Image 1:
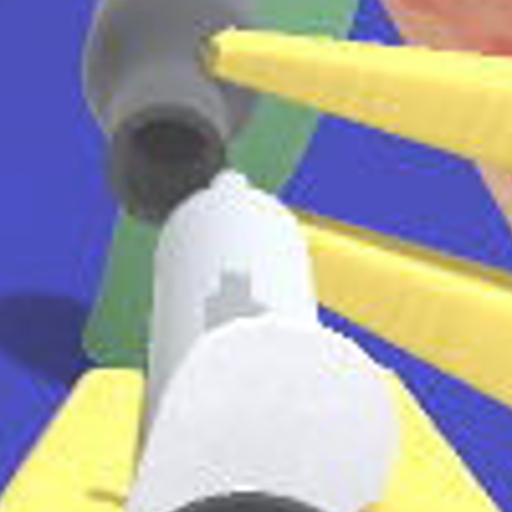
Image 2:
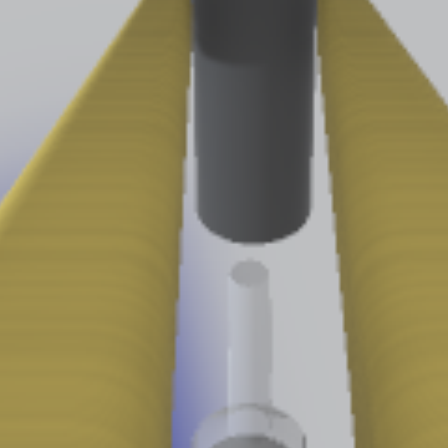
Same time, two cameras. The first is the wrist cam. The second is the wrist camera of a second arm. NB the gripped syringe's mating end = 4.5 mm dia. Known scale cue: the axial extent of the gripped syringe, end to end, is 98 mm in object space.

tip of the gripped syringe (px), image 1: (229,191)
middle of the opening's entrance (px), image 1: (166,166)
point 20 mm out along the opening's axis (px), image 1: (162,218)
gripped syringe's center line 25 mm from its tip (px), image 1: (232,263)
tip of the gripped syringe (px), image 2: (249,273)
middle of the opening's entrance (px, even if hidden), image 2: (253,205)
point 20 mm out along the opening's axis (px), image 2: (252,356)
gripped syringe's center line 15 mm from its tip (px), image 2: (249,386)
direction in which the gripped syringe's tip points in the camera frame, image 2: [0.00, -0.81, -0.58]
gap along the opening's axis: 3.4 mm
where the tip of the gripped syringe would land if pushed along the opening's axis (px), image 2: (249,245)
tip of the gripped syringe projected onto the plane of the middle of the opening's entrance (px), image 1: (229,183)
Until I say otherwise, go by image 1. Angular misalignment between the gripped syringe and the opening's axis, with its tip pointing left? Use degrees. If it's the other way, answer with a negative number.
0
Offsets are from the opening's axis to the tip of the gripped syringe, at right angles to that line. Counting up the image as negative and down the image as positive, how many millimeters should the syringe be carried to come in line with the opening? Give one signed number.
-1.5 mm
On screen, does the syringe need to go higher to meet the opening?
Yes
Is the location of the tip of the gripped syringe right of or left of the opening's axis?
right
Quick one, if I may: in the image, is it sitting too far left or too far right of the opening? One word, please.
right
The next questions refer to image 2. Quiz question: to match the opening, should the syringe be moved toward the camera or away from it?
Away from it
